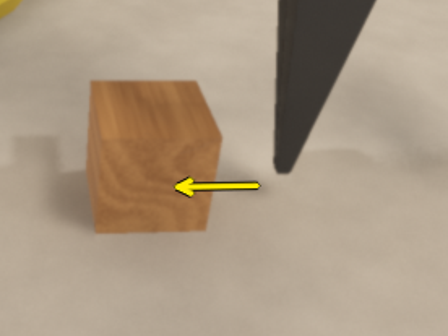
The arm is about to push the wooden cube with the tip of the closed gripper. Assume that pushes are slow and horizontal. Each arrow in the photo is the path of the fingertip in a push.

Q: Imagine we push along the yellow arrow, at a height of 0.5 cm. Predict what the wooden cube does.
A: It slides along with almost no turn.
